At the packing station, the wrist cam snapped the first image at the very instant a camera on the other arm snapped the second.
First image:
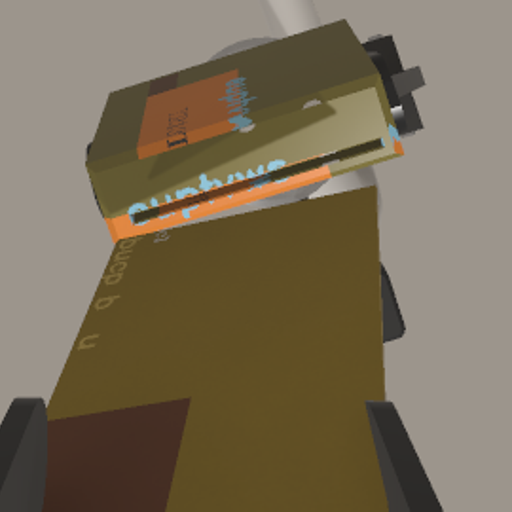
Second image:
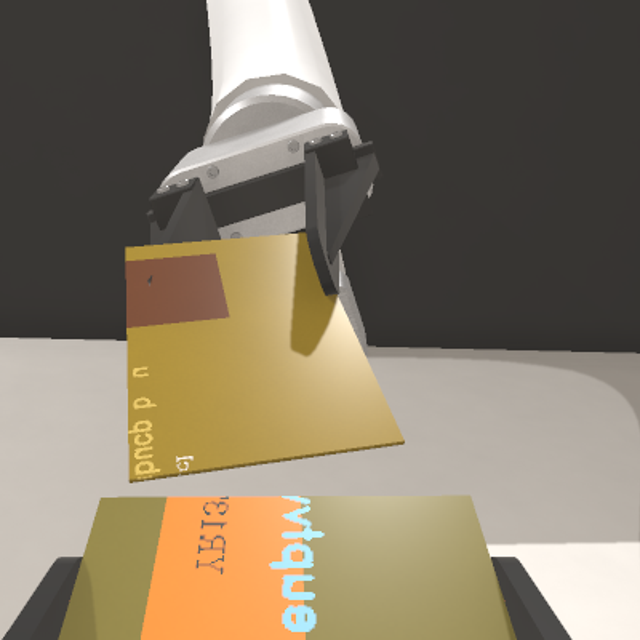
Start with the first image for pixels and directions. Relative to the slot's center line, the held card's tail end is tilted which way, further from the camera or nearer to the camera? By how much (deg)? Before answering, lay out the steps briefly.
If it were straight, the held card would be seen about 26° from end-on
It's seen about 34° from end-on
Its tail end leans 34 - 26 = 8° further from the camera, so its tip points nearer to the camera
Answer: Further, 8 degrees

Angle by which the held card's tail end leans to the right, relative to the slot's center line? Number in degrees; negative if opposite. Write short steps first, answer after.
Tip at (242, 214)
50 mm back along its center line: (201, 412)
If it were straight, that would be at (255, 374)
The difference has a component of 58.6 px to the left
At about 6.97 px/mm, that's 58.6 / 6.97 = 8.4 mm
Its tail end leans asin(8.4 / 50) = 10° that way, so its tip points to the right
Answer: -10

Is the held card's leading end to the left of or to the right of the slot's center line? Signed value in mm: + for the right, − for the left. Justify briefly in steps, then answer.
Tip at (242, 214), slot at (256, 181)
Gap along the axis ≈ 11.1 mm
Pushed straight in, it lands at (240, 190)
Its miss has a component of 16.3 px to the left
Scale that way ≈ 4.77 px/mm
Offset = 16.3 / 4.77 = 3.4 mm
Answer: -3.4

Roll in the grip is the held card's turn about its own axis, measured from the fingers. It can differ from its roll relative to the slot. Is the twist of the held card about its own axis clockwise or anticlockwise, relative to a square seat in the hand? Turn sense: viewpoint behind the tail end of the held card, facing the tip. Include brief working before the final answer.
Across its tip, its midline runs from (124, 239) to (369, 187)
Square in the fingers, that would run from (116, 202) to (374, 227)
So it's rolled about 20° anticlockwise
Answer: Anticlockwise

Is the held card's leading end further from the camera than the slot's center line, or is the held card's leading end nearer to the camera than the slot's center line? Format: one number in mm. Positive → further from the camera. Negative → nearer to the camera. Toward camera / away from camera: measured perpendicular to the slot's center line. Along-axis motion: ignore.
1.7
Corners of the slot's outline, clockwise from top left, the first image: (133, 214), (378, 139), (380, 147), (136, 222)
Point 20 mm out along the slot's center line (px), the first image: (261, 225)
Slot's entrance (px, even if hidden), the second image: (291, 510)
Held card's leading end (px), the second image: (271, 462)
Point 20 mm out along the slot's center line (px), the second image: (290, 435)
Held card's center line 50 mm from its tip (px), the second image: (236, 311)
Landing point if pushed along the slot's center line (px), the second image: (271, 506)
